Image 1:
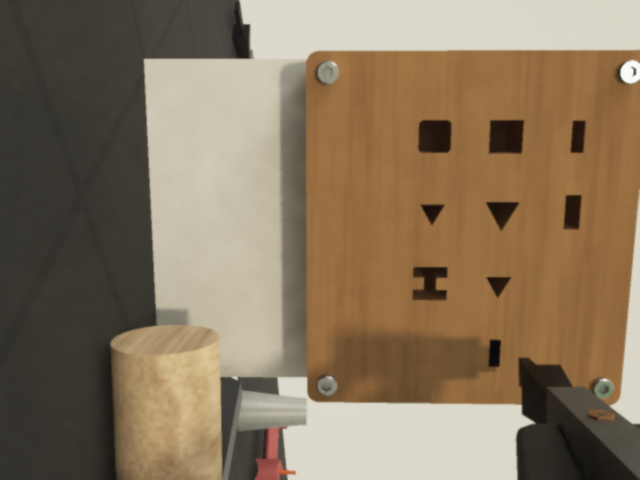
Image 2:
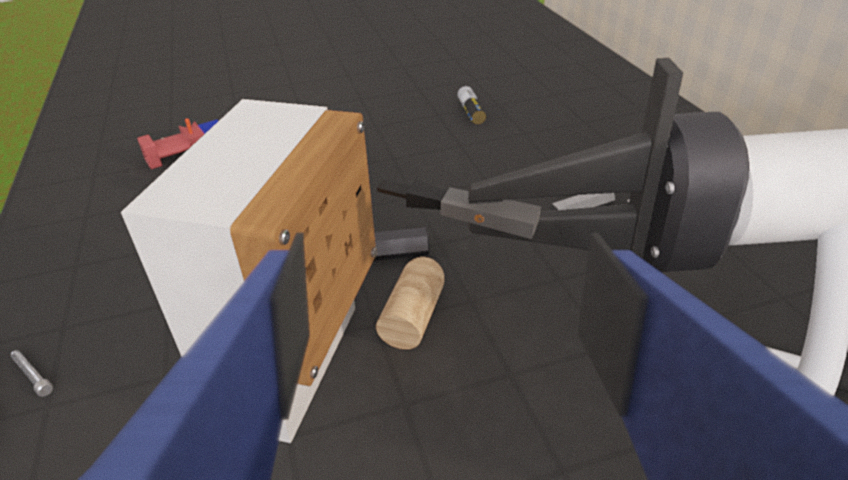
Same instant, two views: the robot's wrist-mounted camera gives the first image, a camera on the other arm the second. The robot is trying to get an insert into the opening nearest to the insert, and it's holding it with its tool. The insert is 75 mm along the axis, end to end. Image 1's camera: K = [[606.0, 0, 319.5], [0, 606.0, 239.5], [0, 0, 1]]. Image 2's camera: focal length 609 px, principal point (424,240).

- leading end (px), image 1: (523,371)
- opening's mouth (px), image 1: (494,353)
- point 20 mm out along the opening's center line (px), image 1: (516,383)
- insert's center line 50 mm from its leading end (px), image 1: (599,451)
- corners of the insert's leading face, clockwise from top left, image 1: (518,357), (528,356), (528,384), (518,384)
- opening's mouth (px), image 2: (358,191)
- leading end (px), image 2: (379,185)
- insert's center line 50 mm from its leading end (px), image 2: (481,209)
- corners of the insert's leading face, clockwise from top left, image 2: (382,179), (383,183), (376,191), (376,187)
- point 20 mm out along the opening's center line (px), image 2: (398,196)
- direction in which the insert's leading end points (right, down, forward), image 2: [-0.93, -0.24, 0.26]
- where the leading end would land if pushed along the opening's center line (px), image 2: (357,182)
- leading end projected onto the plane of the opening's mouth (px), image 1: (511,355)
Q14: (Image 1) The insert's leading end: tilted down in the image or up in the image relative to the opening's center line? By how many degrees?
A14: down, 7 deg
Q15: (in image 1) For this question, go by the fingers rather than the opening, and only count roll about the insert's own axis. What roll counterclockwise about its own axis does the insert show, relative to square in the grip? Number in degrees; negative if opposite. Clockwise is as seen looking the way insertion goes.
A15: 2
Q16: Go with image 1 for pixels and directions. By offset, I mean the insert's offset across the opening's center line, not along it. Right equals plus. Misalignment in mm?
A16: 4.4 mm
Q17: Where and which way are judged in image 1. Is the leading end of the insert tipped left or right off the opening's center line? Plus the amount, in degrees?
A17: right, 3 deg
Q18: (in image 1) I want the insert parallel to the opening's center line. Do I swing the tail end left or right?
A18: right
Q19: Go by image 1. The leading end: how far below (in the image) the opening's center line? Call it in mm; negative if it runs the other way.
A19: 0.5
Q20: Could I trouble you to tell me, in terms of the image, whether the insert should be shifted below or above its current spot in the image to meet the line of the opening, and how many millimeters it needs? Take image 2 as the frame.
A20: Below, 3.9 mm
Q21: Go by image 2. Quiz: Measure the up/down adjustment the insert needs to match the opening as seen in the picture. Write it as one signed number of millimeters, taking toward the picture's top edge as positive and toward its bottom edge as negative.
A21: -3.9 mm
